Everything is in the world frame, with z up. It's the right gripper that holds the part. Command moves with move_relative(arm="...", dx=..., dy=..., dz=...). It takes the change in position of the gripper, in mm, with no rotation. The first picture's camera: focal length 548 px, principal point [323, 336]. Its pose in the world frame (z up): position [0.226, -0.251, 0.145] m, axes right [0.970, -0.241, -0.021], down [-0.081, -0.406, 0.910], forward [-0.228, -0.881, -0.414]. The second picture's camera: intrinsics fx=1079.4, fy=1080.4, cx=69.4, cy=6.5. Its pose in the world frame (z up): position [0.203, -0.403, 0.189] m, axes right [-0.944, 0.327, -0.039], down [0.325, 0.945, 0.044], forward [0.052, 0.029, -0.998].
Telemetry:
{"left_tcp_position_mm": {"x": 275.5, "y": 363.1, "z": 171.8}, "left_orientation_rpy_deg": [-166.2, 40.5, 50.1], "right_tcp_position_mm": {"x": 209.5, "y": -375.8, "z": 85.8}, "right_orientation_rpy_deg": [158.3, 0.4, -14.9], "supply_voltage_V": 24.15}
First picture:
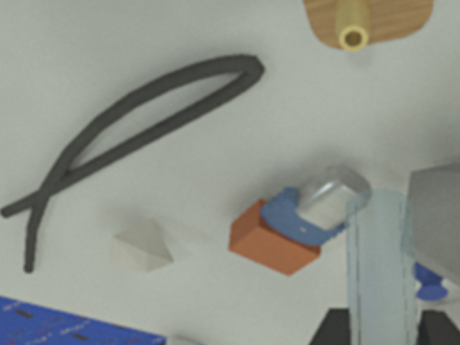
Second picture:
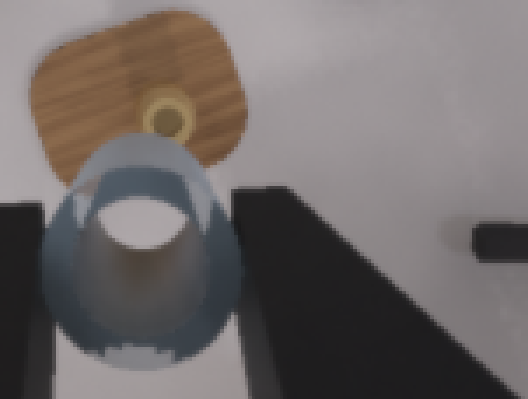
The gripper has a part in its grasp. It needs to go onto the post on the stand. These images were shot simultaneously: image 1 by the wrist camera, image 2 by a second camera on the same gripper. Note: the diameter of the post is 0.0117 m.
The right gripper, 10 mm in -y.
move_relative(arm="right", dx=0.0, dy=-10.0, dz=0.0)
